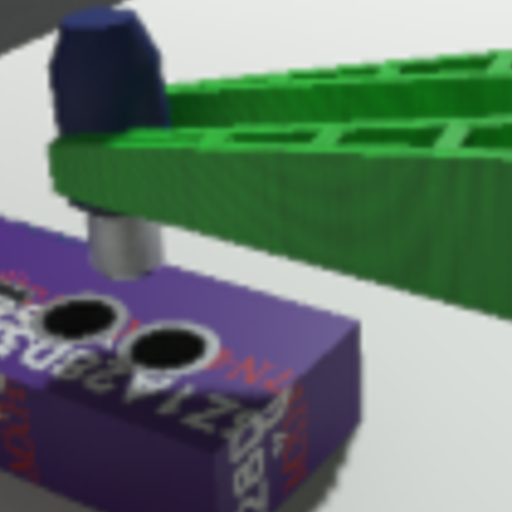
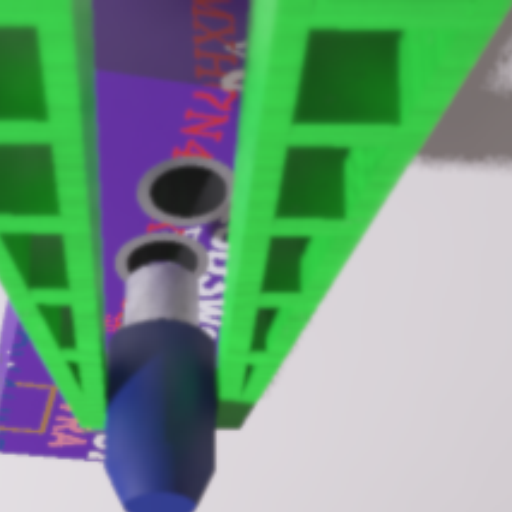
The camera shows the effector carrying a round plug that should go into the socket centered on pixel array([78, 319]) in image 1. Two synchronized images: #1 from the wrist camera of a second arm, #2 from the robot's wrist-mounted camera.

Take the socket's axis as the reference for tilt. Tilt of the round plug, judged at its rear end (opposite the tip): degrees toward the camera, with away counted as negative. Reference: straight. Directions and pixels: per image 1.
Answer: -3°

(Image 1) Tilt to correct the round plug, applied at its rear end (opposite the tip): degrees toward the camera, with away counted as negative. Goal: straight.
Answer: 3°

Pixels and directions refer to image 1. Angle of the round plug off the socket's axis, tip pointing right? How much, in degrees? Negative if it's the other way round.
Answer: 1

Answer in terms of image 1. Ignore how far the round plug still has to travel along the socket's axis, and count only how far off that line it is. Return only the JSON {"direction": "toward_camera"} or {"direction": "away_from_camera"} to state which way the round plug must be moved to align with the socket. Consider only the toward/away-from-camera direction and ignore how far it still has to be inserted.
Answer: {"direction": "away_from_camera"}

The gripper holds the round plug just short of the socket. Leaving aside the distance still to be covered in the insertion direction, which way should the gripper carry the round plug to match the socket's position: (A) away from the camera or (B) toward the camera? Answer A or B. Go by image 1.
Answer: A

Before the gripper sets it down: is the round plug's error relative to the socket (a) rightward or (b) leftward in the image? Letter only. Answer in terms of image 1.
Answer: a
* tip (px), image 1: (130, 269)
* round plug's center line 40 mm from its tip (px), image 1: (101, 37)
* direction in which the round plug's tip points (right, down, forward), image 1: [0.07, 0.90, 0.42]
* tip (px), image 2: (163, 276)
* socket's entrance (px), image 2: (162, 263)
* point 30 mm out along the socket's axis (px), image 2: (166, 403)
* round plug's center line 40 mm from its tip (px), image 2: (159, 489)
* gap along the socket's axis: 1.14 cm
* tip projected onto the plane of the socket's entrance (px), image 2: (161, 223)
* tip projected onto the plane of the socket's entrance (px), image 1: (136, 328)

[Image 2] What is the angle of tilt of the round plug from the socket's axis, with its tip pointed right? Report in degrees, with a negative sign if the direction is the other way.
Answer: 2

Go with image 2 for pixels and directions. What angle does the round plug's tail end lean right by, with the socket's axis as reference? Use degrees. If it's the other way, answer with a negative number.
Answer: -2
